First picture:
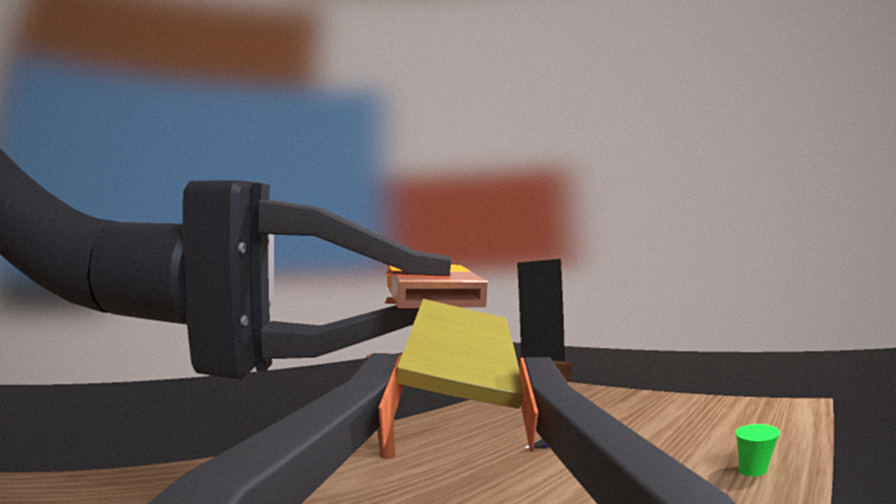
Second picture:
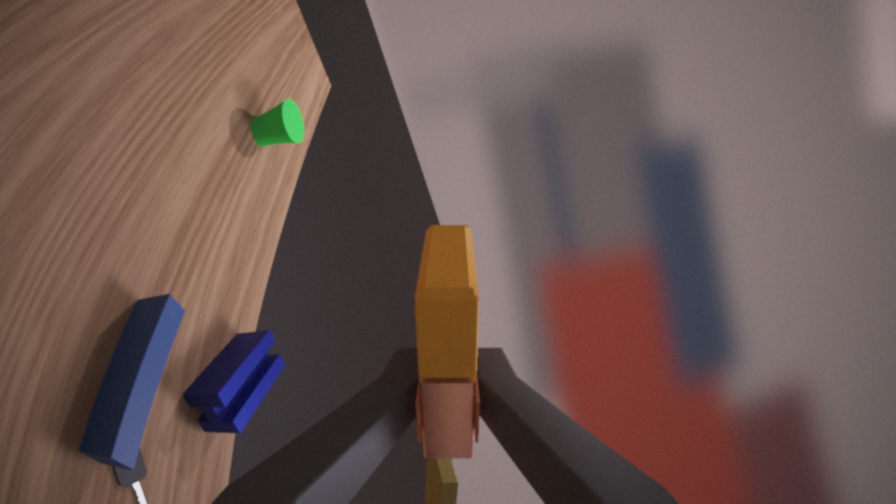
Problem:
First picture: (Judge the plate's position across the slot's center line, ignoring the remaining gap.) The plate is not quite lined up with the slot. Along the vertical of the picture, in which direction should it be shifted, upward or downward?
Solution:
Upward

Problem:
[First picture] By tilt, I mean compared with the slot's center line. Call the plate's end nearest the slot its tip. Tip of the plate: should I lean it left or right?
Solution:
Left.

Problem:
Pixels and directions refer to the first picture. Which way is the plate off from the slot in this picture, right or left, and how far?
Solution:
Right, 2.3 mm

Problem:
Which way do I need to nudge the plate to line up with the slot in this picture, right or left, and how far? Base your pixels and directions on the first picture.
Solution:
Left, 2.3 mm

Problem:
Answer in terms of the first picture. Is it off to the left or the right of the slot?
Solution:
right

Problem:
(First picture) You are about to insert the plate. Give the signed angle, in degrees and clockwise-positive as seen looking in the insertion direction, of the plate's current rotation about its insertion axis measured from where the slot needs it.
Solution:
+9°

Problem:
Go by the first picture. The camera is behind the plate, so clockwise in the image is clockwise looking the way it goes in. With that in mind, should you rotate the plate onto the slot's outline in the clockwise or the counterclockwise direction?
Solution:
Rotate it in the counterclockwise direction.

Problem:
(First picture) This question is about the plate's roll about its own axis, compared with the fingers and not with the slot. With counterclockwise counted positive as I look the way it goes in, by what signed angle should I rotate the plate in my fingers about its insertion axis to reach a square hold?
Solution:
12°

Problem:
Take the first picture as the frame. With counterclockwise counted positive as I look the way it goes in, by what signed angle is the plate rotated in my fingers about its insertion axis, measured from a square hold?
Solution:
-12°

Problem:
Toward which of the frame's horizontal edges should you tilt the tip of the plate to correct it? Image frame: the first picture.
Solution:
Toward the bottom edge

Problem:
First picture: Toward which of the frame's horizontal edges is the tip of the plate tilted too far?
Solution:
Toward the top edge

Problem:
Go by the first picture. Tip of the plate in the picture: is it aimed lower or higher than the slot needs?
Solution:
higher
